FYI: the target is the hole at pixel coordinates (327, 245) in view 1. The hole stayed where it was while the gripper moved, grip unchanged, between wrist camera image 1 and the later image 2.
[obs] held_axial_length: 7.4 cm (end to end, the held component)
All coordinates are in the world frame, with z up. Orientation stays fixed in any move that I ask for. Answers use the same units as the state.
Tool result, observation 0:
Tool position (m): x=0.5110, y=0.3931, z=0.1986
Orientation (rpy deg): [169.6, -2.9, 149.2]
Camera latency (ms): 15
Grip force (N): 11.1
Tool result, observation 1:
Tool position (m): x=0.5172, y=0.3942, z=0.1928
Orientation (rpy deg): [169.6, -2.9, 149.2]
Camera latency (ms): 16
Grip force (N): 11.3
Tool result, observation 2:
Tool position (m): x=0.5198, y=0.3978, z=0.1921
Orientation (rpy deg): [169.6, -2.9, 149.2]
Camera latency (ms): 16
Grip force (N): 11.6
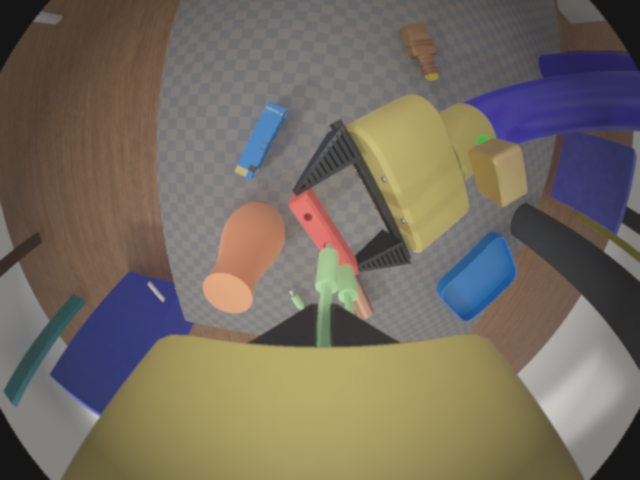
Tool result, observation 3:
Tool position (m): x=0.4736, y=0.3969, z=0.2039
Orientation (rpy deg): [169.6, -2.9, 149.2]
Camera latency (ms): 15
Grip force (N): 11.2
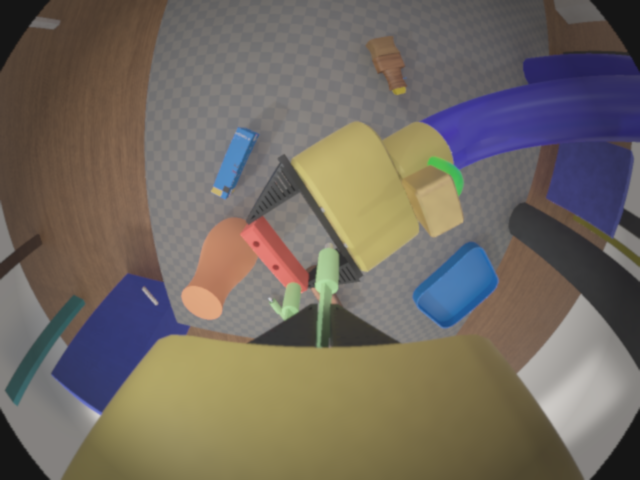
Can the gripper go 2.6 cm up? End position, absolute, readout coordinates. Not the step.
x=0.4736, y=0.3969, z=0.2299

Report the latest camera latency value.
15 ms

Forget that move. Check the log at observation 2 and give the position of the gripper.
x=0.5198, y=0.3978, z=0.1921
